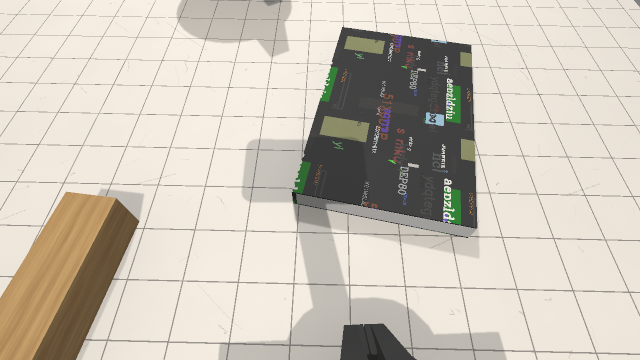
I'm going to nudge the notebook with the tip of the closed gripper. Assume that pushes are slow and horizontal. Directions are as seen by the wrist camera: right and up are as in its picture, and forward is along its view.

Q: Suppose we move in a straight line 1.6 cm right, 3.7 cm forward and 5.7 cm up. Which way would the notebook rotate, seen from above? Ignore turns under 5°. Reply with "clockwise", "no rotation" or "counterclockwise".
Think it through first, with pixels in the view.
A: The push goes from [363, 334] to [386, 182].
In the view, it goes mostly up.
The center of mass is at [393, 113].
The push's line passes through the center of mass.
Pushing up, through the center of mass, slides it with almost no turn.
Answer: no rotation
